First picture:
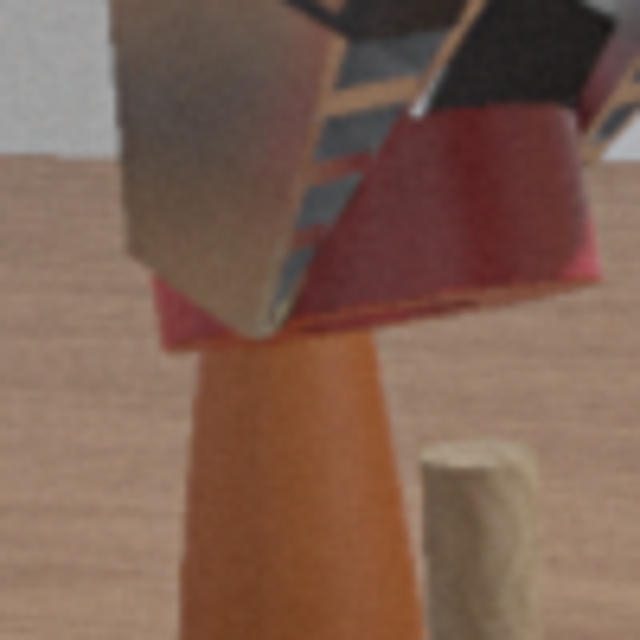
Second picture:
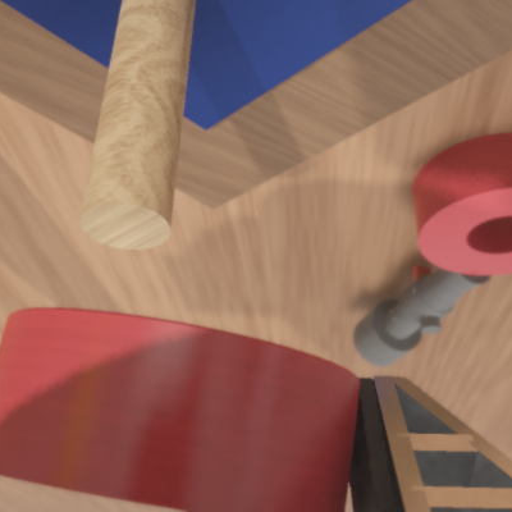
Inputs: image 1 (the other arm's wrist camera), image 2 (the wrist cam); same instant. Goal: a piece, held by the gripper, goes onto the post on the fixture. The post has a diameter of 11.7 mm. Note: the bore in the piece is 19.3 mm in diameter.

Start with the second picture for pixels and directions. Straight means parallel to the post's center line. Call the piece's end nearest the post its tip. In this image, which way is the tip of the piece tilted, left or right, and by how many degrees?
Right, 6.1 degrees
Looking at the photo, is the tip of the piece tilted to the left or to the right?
To the right.
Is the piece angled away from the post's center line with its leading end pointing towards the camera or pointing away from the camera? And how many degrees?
Towards, 13.7°
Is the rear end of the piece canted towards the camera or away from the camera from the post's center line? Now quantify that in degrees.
Away, 13.7°
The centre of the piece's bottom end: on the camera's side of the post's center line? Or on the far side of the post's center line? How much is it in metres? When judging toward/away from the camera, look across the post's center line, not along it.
Far side, 0.0039 m
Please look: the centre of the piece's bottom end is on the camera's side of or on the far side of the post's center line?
Far side
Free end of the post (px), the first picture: x=477, y=453
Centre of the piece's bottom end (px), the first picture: x=381, y=318
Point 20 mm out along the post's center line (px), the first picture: x=469, y=256
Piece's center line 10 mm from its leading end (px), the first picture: x=365, y=218
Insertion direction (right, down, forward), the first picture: [0.05, 0.99, 0.10]
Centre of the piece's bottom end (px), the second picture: x=186, y=353
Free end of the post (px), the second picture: x=125, y=227
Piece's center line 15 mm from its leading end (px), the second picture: x=160, y=479
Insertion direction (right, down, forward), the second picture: [0.01, -0.84, 0.55]
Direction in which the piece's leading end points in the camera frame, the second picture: [0.16, -0.92, 0.35]
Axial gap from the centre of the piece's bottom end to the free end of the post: 0.0151 m
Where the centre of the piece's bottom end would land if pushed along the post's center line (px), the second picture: x=195, y=249
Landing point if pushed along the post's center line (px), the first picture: x=388, y=468
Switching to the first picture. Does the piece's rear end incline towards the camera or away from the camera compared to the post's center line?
Away
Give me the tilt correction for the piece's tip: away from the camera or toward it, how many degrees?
Away from the camera, 13.2°
